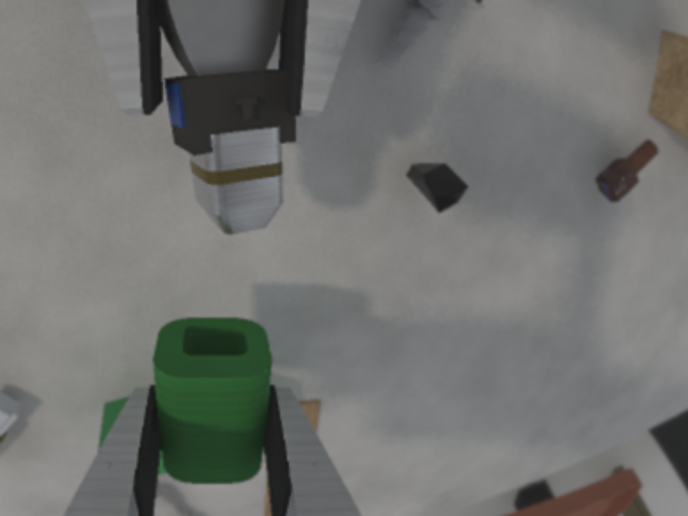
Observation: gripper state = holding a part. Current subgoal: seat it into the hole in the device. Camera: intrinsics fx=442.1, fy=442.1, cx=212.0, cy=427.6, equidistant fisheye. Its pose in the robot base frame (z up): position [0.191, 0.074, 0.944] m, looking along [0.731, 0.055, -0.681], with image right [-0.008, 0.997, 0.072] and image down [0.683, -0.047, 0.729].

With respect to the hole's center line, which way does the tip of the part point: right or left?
right
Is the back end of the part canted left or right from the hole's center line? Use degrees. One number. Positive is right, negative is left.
-5
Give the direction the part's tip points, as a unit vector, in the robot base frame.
[0.99, 0.11, -0.02]
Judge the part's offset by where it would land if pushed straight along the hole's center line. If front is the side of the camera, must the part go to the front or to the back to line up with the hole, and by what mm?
To the back, 2.2 mm.
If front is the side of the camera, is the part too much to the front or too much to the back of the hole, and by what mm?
Too much to the front, 2.2 mm.
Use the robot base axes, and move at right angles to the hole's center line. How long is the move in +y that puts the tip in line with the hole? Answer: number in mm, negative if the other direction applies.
-4.4
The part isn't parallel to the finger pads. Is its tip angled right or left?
right
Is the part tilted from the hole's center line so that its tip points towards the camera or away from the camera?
away
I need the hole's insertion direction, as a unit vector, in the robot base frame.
[0.99, 0.00, 0.11]
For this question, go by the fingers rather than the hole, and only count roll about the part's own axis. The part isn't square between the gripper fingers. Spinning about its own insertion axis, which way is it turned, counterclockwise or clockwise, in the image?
counterclockwise
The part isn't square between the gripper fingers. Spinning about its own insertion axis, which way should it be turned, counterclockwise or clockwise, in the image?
clockwise
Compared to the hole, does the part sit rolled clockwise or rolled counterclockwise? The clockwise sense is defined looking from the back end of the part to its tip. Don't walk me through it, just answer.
counterclockwise
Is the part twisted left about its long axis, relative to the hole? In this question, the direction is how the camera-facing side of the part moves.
no
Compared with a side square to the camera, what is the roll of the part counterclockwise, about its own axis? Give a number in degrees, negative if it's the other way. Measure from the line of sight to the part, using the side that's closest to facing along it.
+20
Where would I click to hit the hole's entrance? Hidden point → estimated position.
(215, 339)
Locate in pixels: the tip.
(239, 223)
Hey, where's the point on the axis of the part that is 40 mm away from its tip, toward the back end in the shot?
(219, 11)
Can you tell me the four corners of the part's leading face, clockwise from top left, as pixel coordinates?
(211, 220), (252, 212), (270, 227), (226, 236)
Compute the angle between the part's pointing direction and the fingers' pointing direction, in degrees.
6 degrees
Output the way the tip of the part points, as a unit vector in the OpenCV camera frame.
[0.10, 0.66, 0.75]
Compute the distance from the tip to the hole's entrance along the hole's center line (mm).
26.9 mm
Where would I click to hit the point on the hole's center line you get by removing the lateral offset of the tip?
(215, 220)
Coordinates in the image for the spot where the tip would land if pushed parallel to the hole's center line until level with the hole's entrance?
(236, 344)
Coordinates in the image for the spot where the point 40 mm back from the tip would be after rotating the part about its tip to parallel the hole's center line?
(243, 15)
